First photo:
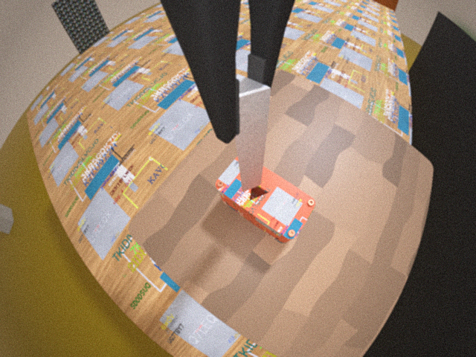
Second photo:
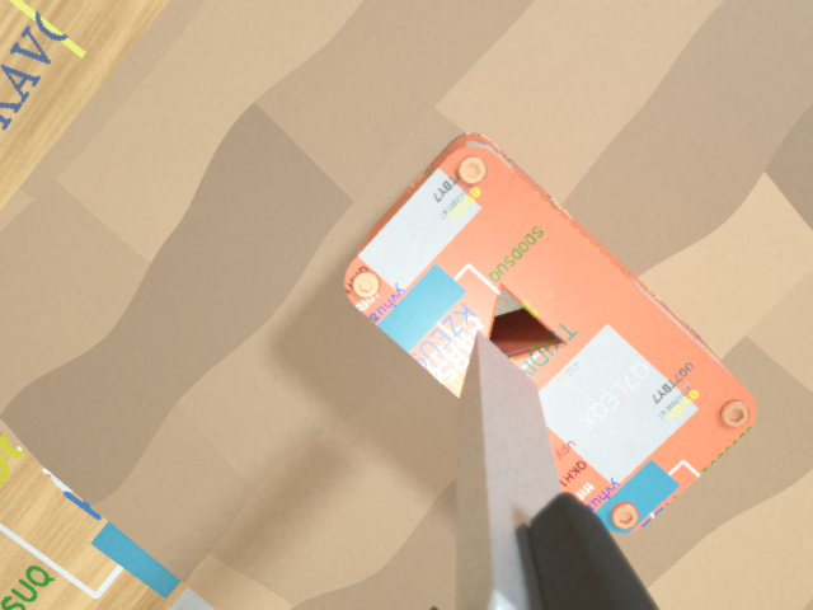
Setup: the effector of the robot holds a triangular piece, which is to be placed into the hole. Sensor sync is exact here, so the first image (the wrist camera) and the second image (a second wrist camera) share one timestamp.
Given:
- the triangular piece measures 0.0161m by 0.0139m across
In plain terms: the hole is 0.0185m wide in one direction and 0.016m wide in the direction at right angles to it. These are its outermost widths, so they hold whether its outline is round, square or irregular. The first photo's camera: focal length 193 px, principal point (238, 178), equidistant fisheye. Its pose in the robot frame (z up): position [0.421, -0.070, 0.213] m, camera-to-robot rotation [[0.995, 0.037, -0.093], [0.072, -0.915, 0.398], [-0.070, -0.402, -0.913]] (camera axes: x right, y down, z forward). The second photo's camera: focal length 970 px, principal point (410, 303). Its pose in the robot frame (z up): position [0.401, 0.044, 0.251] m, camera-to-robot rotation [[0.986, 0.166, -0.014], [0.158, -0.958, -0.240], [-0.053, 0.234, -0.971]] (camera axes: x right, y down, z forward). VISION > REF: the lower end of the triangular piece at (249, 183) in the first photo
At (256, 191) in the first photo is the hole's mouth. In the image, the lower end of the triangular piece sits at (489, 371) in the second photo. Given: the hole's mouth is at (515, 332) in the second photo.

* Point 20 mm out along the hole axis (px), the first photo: (256, 183)
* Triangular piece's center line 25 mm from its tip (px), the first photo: (249, 170)
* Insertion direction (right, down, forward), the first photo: [0.07, 0.40, 0.91]
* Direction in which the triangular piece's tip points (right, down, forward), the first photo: [0.07, 0.40, 0.92]
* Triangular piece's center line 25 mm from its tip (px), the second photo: (494, 416)
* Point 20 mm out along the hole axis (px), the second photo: (520, 359)
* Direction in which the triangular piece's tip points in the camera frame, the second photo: [0.05, -0.24, 0.97]
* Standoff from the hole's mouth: 2.38 cm
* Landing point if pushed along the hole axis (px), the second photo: (487, 338)
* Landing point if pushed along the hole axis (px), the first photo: (249, 193)
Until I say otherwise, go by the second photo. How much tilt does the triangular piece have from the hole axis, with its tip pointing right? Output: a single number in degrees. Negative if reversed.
-0.2
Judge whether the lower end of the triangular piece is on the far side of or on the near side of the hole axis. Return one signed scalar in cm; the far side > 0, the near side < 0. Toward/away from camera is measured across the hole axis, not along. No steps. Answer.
0.04
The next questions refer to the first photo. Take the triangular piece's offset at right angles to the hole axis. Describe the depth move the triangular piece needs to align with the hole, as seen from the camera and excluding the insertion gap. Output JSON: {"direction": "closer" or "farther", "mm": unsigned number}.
{"direction": "farther", "mm": 2.2}
